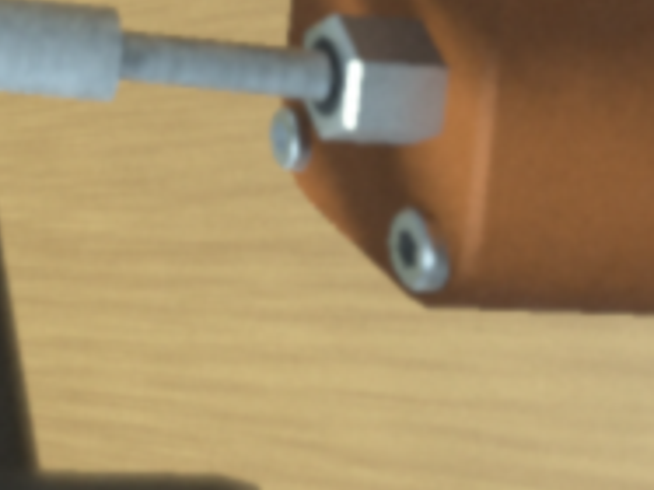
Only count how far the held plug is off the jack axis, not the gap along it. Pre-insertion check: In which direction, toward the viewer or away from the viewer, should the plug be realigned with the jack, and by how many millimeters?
Away from the viewer, 1.1 mm
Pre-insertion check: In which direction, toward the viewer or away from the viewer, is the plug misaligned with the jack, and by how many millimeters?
Toward the viewer, 1.1 mm
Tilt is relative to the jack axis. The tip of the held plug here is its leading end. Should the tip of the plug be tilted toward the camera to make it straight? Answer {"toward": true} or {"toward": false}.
{"toward": false}
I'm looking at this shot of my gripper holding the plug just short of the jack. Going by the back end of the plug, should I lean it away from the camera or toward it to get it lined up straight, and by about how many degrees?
Toward the camera, 5°
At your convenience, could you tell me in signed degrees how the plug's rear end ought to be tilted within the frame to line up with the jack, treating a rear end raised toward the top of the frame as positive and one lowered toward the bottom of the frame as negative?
-2°
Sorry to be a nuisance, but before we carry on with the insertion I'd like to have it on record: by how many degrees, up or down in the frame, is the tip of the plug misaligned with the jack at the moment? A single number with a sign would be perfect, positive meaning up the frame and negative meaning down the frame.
-2°
